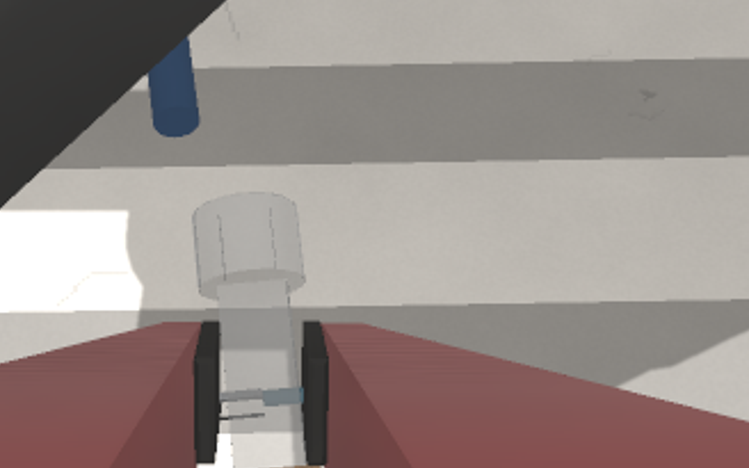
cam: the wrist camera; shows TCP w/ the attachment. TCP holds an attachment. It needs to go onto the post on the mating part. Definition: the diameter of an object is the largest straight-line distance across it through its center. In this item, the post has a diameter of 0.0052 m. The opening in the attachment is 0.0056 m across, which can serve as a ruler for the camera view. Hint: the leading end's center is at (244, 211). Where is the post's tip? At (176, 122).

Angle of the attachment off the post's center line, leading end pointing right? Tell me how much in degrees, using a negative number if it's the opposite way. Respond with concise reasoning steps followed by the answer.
Leading end at (244, 211)
20 mm back along its center line: (262, 393)
If it were straight, that would be at (269, 377)
The difference has a component of 7.9 px left
At about 9.89 px/mm, that's 7.9 / 9.89 = 0.8 mm
Its rear end leans asin(0.8 / 20) = 2° that way, so its leading end points right
=> 2
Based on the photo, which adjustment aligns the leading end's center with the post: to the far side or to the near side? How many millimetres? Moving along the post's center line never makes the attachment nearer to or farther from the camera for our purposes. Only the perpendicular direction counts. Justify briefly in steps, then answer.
Leading end at (244, 211), post at (176, 122)
Gap along the axis ≈ 11.8 mm
Pushed straight on, it lands at (231, 125)
Its miss has a component of 10.2 px to the far side
Scale that way ≈ 5.88 px/mm
Offset = 10.2 / 5.88 = 1.7 mm
=> near side, 1.7 mm
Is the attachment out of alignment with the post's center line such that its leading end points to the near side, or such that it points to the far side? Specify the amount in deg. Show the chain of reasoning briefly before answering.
If it were straight, the attachment would be seen about 55° from end-on
It's seen about 69° from end-on
Its rear end leans 69 - 55 = 14° to the far side, so its leading end points to the near side
=> near side, 14°
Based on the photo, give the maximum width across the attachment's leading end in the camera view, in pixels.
105 px
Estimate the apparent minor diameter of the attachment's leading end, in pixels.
38 px
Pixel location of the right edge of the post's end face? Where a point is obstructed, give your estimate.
(199, 119)
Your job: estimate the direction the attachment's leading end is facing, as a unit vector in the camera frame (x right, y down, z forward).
[-0.09, -0.97, 0.21]
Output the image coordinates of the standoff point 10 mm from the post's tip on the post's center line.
(185, 196)
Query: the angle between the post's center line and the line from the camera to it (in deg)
50°
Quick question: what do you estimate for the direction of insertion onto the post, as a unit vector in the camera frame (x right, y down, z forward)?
[-0.12, -0.89, 0.44]
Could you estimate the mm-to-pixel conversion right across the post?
9.1
